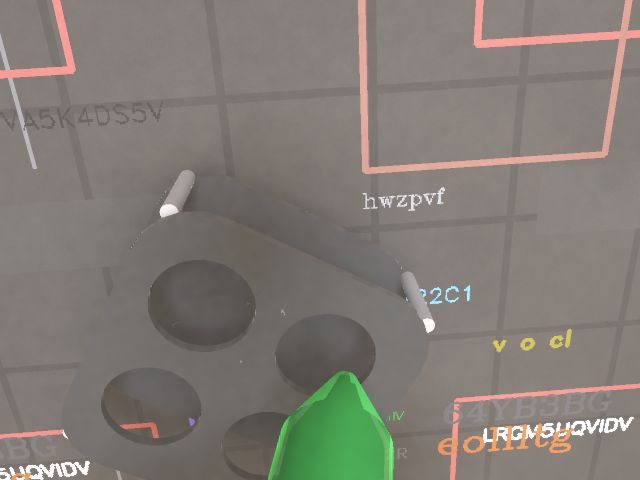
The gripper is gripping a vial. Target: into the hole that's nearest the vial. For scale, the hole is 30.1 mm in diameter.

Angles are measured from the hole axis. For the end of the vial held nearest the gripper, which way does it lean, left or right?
left
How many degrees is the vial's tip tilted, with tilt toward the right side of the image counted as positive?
11°
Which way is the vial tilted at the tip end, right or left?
Right
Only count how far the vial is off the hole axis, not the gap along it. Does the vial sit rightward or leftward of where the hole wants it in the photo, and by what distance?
Rightward, 5 mm
